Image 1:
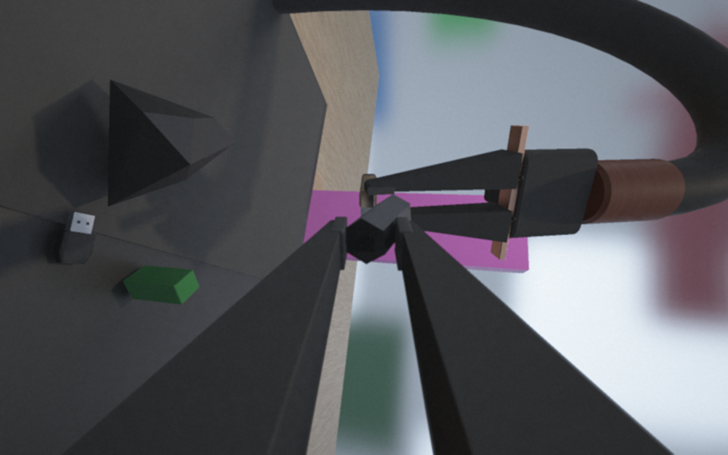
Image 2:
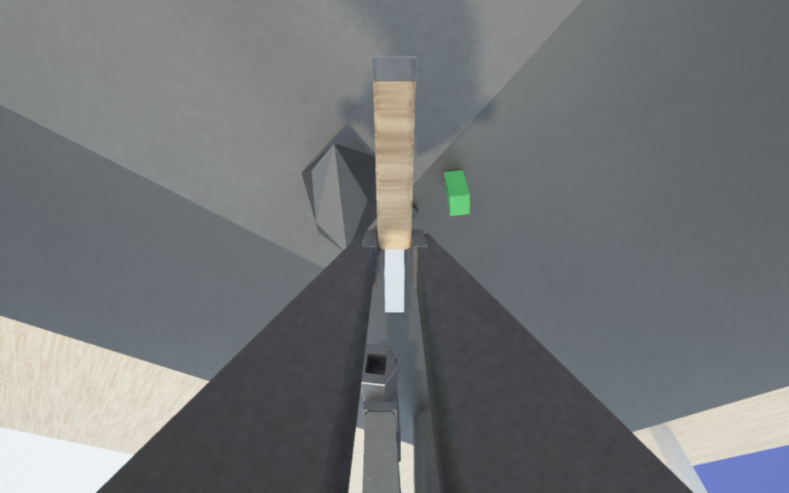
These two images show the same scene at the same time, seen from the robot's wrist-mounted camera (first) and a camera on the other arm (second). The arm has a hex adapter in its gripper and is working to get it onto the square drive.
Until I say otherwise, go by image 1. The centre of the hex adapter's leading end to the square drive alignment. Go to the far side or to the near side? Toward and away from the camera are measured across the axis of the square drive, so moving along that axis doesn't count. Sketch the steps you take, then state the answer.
Image 1: leading end at [394, 212], square drive at [367, 214]
Image 2: leading end at [376, 364], square drive at [394, 305]
Let g be the gap along the axis, d the offset away from image 1's camera, and s the offset to the right in image 1
s ≈ 17.1 mm
In image 1 it looks -1.9 mm out along the axis: 0.31 g + 0.94 d - 0.13 s = -1.9
In image 2 it looks 28.6 mm out along the axis: 0.76 g + 0.06 d + 0.65 s = 28.6
Solving: g = 23.6 mm, d = -7.4 mm
Answer: far side
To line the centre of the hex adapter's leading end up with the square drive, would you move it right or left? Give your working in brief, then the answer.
Leading end at [394, 212], square drive at [367, 214]
Gap along the axis ≈ 23.7 mm
Pushed straight on, it lands at [392, 201]
Its miss has a component of 25.5 px right
Scale that way ≈ 1.49 px/mm
Offset = 25.5 / 1.49 = 17.1 mm
Answer: left
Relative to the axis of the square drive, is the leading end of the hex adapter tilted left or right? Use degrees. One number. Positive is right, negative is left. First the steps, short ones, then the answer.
Leading end at [394, 212]
30 mm back along its center line: [377, 228]
If it were straight, that would be at [398, 230]
The difference has a component of 20.5 px left
At about 1.98 px/mm, that's 20.5 / 1.98 = 10.4 mm
Its back end leans asin(10.4 / 30) = 20° that way, so its leading end points right
Answer: 20
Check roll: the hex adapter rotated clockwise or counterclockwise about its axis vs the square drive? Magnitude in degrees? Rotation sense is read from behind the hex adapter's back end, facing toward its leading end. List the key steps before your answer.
Across its leading end, its midline runs from [393, 194] to [395, 229]
Matched to the square drive, that would run from [395, 195] to [393, 229]
So it's rolled about 6° counterclockwise
Answer: counterclockwise, 6 degrees
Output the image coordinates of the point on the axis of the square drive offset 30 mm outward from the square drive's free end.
[366, 230]
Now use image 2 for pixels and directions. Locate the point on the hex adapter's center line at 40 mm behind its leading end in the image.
[378, 387]
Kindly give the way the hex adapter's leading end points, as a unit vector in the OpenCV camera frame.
[0.01, -0.63, -0.78]
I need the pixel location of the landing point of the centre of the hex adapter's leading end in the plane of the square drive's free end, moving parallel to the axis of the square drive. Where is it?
[374, 329]
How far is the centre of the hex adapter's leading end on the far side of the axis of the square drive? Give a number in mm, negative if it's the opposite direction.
-16.0
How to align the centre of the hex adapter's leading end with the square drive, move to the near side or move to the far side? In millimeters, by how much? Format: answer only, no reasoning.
far side, 16.0 mm
